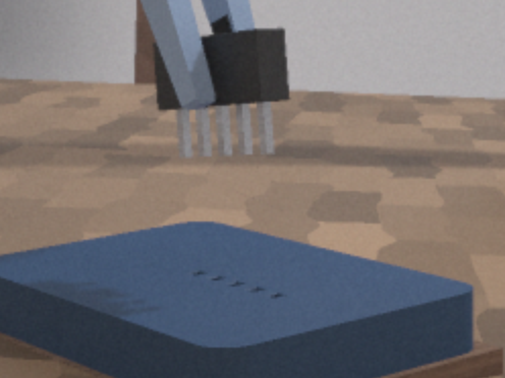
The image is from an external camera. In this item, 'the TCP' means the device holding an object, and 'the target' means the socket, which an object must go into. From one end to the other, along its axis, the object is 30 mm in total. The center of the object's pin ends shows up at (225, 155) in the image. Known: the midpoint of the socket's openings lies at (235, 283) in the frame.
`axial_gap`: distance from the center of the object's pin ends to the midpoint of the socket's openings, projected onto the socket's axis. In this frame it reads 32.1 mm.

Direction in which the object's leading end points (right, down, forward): [0.07, 1.00, -0.03]
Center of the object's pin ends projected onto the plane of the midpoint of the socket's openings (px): (228, 281)

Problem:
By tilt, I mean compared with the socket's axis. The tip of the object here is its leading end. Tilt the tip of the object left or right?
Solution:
Left

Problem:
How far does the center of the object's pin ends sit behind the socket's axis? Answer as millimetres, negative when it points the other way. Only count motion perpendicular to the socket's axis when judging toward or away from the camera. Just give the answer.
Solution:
2.1

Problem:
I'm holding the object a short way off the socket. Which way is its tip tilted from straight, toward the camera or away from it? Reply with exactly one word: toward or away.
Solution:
toward

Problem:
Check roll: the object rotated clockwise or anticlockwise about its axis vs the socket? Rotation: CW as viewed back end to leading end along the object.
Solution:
Anticlockwise
